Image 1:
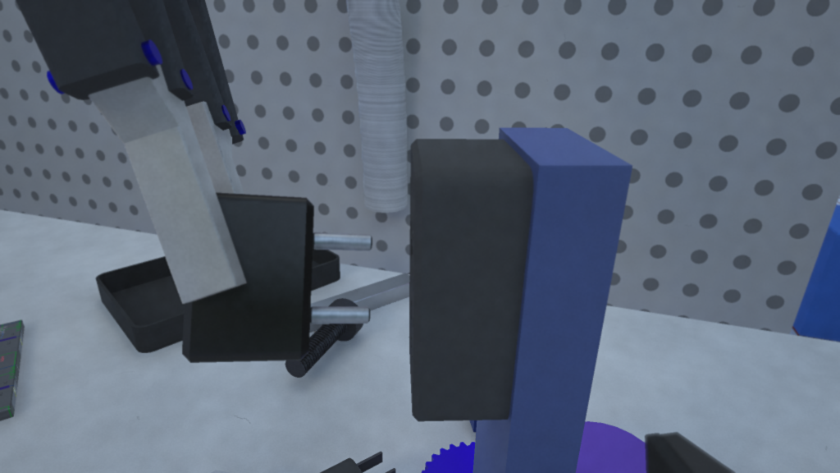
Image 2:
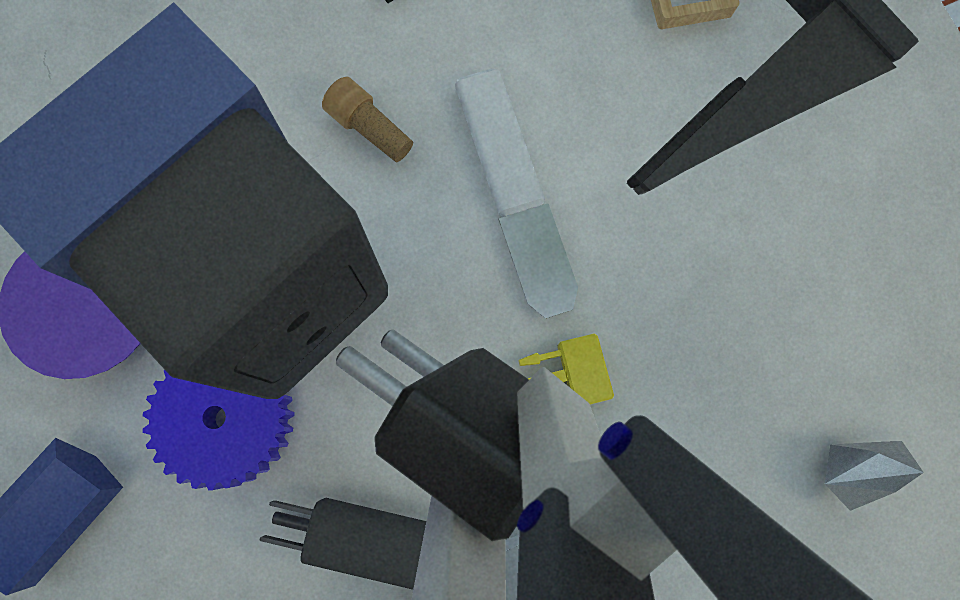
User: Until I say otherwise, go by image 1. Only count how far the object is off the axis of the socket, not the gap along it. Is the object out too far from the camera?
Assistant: No
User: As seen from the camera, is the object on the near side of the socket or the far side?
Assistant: near
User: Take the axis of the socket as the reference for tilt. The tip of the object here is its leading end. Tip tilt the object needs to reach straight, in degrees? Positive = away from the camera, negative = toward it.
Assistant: -12°
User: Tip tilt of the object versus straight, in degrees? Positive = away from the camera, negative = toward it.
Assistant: +12°
